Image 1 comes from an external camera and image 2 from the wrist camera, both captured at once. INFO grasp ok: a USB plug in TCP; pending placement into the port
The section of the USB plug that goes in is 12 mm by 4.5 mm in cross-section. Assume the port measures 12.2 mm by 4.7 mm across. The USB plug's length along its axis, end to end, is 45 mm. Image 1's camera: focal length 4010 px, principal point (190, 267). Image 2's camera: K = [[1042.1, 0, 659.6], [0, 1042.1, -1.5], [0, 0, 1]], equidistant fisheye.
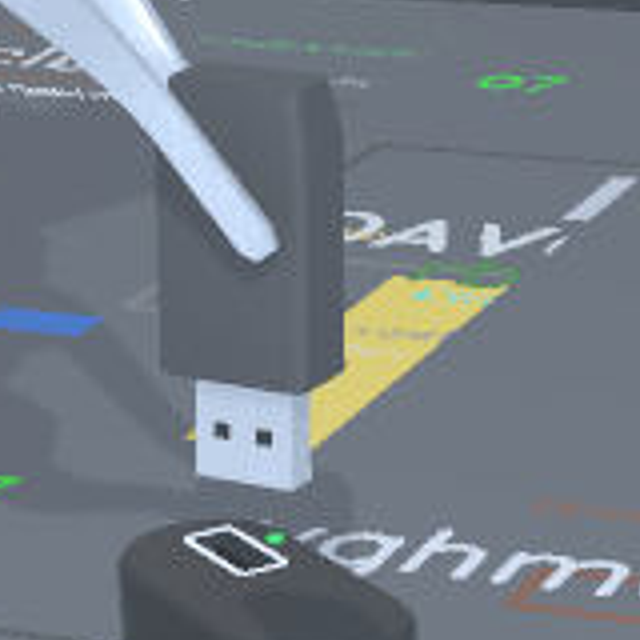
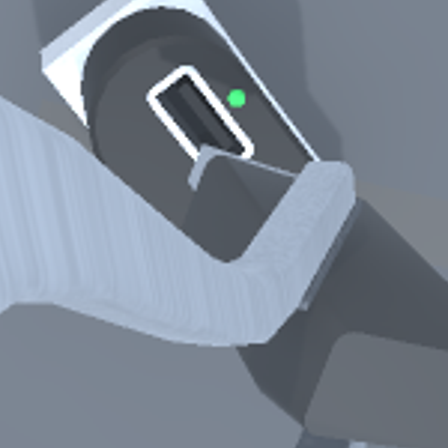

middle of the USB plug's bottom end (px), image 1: (253, 478)
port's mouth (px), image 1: (235, 550)
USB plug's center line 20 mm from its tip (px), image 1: (251, 301)
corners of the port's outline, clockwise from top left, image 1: (189, 539), (227, 529), (281, 562), (243, 572)
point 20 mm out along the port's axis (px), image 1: (224, 379)
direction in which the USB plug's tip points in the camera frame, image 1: [0.02, 0.96, 0.28]
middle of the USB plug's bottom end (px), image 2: (243, 178)
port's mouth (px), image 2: (201, 124)
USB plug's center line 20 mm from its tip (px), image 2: (301, 257)
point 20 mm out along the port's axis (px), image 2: (238, 196)
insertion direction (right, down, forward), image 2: [-0.56, -0.24, 0.79]
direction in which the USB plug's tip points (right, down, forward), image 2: [-0.60, -0.21, 0.77]
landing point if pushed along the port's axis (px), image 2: (225, 145)
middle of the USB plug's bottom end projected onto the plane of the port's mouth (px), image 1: (258, 560)

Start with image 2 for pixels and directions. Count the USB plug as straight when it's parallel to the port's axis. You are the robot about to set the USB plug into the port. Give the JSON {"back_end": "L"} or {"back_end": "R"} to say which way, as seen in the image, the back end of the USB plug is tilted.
{"back_end": "R"}

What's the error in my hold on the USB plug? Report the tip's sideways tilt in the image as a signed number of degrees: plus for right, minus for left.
-2.8°

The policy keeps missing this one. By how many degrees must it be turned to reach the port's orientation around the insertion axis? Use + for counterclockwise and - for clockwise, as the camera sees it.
-31.0°

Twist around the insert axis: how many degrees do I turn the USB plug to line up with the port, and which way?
31.0°, clockwise

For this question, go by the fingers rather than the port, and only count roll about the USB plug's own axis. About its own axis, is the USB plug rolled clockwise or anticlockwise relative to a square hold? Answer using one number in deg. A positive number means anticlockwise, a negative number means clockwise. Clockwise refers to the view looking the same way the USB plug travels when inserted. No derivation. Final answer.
-29.3

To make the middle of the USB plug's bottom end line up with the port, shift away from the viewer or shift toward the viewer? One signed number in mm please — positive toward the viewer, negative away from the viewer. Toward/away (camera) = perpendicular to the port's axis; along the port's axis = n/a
3.8

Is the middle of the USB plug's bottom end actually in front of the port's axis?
no

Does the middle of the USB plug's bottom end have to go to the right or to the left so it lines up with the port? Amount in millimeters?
1.4 mm left

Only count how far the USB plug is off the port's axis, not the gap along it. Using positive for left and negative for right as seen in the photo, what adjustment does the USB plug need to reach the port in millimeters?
+1.4 mm

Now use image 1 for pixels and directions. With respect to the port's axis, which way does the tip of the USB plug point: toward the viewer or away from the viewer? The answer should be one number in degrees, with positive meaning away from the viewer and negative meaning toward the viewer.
-1.4
